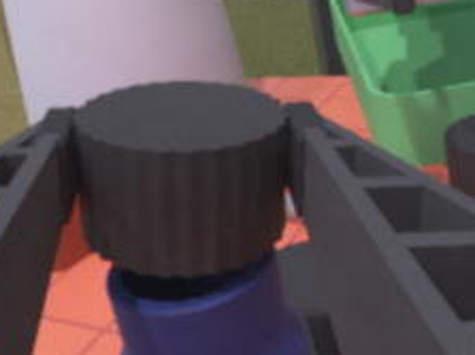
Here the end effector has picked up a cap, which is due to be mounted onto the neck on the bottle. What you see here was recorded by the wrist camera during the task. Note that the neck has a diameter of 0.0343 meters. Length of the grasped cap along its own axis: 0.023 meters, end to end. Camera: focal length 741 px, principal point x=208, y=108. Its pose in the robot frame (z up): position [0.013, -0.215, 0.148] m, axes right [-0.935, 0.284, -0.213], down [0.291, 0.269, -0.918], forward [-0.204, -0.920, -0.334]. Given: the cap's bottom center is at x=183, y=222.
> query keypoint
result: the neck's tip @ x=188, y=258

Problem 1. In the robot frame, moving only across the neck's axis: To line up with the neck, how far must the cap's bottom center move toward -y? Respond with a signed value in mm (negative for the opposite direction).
-3.3
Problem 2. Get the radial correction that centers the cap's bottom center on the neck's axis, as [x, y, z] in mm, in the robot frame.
[1.3, 3.3, 0.0]
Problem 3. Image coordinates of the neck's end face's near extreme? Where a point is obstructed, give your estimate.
x=200, y=304
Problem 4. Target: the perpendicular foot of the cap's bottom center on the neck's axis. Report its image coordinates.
x=182, y=231
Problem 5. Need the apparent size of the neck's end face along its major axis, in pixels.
168
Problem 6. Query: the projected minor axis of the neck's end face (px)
86
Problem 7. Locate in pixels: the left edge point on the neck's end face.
x=107, y=280
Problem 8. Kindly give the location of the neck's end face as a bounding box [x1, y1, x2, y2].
[107, 215, 271, 309]
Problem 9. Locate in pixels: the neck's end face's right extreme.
x=268, y=236
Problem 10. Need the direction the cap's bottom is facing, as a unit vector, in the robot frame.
[0.20, -0.04, -0.98]
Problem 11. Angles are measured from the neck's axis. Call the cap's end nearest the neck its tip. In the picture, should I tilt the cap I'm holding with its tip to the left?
No
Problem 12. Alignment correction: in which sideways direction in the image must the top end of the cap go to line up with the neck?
Left
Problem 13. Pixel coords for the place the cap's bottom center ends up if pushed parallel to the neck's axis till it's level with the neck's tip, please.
x=190, y=248
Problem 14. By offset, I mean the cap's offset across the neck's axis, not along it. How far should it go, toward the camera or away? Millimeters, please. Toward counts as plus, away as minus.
+3.5 mm
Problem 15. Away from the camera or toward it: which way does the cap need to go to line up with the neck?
toward
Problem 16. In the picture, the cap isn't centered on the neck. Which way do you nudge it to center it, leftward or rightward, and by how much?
Leftward, 0.8 mm
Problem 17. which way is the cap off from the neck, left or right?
right
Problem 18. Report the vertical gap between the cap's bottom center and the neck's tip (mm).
6.0
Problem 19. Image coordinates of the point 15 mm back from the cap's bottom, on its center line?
x=182, y=152
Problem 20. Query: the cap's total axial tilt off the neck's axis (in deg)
11.7
